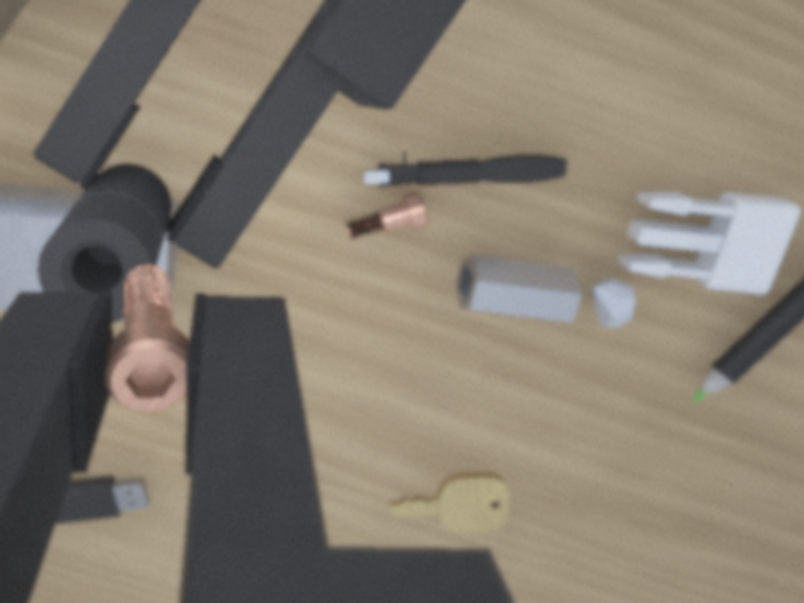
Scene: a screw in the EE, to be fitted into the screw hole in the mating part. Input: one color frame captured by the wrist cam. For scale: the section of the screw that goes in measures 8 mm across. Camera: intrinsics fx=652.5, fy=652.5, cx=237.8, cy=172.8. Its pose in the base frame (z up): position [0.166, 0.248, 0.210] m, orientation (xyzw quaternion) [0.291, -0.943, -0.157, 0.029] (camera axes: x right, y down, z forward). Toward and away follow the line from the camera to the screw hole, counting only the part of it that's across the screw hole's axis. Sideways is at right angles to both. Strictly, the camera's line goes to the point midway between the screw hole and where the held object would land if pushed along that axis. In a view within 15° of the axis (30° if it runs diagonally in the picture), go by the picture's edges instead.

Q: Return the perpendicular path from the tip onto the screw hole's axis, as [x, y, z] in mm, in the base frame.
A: [8.4, 5.0, 0.4]
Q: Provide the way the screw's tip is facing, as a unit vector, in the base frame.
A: [0.18, 0.05, -0.98]
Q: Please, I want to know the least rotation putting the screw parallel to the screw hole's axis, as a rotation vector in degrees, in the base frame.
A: [1, 10, 1]
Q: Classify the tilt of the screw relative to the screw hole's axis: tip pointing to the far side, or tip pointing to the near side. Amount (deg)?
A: near side, 2.7°
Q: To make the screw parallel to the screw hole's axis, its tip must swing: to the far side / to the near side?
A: far side
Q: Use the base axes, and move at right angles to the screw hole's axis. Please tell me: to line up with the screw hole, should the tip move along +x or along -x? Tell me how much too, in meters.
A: +x, 0.008 m
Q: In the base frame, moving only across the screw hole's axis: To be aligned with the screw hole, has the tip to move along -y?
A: no
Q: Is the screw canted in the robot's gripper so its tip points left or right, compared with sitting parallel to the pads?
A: left
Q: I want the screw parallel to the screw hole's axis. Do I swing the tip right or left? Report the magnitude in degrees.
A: right, 9.6°
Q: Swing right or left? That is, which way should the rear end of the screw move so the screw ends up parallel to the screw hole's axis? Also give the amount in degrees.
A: left, 9.6°
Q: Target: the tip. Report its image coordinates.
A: (147, 282)
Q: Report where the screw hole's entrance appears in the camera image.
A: (95, 273)
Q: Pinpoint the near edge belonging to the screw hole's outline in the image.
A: (103, 251)
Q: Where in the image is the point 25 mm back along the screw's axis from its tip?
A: (150, 374)
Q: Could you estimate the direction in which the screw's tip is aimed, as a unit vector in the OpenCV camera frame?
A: [-0.14, -0.36, 0.92]
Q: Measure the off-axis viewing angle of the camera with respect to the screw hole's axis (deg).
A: 26.6°
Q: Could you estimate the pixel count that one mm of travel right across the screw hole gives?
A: 5.6
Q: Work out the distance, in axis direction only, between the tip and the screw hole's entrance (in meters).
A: 0.003 m
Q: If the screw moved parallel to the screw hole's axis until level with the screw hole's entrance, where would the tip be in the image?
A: (149, 275)
